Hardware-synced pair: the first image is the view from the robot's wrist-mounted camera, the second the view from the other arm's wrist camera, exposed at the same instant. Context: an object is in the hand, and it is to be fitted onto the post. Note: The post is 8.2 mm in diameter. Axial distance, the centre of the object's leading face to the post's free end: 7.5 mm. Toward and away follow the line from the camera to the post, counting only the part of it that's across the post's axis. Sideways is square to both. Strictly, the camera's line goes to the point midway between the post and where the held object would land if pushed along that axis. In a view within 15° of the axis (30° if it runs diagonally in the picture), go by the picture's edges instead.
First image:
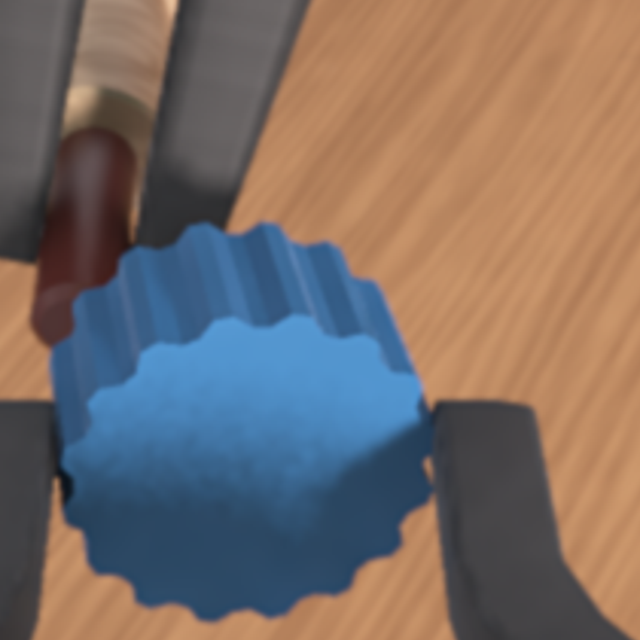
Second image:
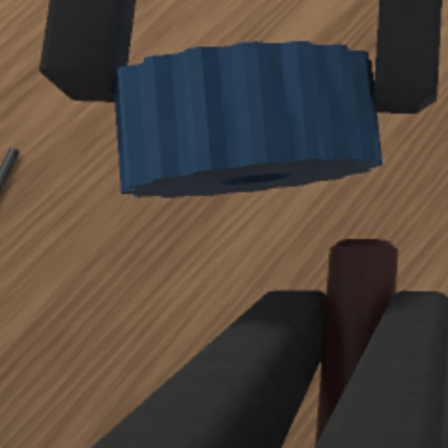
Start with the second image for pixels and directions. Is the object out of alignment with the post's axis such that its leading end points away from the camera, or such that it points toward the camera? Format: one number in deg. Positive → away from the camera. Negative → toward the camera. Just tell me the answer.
4
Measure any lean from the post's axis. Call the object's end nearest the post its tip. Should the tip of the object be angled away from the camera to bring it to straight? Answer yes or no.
no
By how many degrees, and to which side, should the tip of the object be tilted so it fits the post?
9° to the left
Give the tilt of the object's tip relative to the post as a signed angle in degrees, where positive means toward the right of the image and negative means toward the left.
+9°
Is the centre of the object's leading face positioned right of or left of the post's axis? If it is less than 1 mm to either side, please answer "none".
Left
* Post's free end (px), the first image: (75, 327)
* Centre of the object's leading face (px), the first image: (225, 376)
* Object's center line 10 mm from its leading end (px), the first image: (244, 448)
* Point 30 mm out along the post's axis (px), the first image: (46, 579)
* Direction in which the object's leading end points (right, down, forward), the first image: [-0.16, -0.54, 0.83]
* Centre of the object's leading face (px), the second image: (257, 178)
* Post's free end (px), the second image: (364, 241)
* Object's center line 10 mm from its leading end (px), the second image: (250, 98)
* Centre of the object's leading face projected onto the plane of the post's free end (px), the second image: (252, 240)
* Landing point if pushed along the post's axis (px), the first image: (226, 321)
